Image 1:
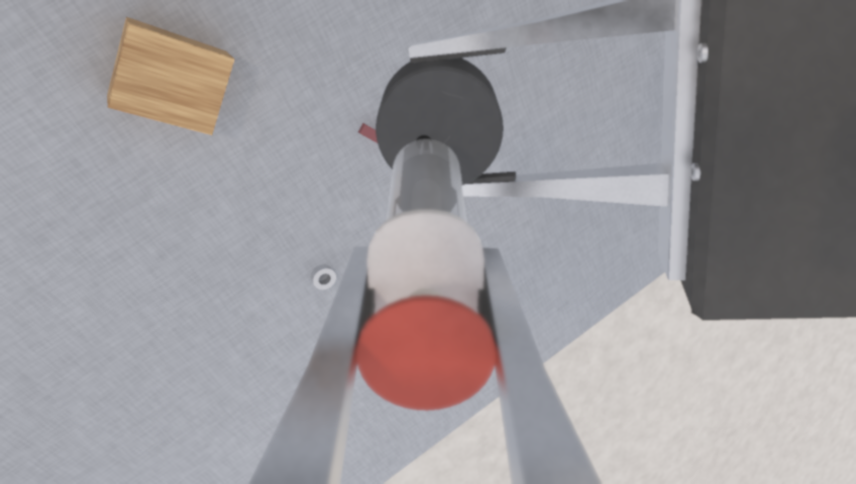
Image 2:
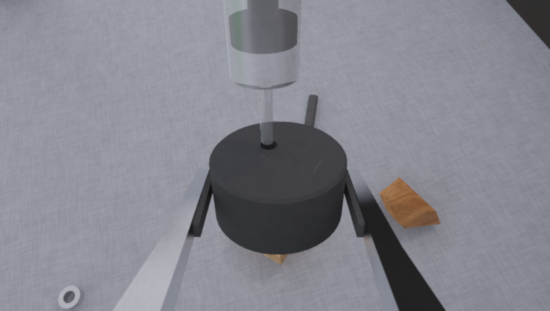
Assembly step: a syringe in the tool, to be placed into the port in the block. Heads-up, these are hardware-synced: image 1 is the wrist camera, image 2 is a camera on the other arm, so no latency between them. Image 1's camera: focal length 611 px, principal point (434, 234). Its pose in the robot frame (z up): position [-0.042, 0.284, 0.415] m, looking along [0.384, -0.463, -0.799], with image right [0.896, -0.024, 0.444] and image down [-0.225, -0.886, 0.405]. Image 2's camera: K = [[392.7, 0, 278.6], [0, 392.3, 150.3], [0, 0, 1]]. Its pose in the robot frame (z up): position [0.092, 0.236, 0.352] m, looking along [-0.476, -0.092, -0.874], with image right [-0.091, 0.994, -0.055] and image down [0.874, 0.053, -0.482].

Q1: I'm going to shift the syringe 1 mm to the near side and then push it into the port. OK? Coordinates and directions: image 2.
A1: No. That move goes the wrong way. Move the syringe 1 mm to the far side. Then push it straight in.
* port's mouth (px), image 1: (424, 142)
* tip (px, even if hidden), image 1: (426, 145)
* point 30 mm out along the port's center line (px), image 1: (422, 179)
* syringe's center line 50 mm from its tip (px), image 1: (426, 215)
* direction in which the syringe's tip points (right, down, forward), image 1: [-0.01, -0.46, 0.89]
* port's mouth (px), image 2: (268, 144)
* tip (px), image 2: (267, 141)
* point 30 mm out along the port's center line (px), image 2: (266, 47)
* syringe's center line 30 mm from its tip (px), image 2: (264, 42)
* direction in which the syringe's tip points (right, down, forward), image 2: [0.01, 0.81, 0.58]
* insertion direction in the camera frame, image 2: [0.01, 0.82, 0.57]
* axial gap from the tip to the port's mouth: 2 mm
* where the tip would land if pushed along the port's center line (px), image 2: (267, 146)
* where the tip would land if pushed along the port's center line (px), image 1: (426, 143)
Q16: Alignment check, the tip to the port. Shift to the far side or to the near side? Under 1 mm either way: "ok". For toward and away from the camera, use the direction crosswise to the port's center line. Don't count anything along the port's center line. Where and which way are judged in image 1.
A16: ok
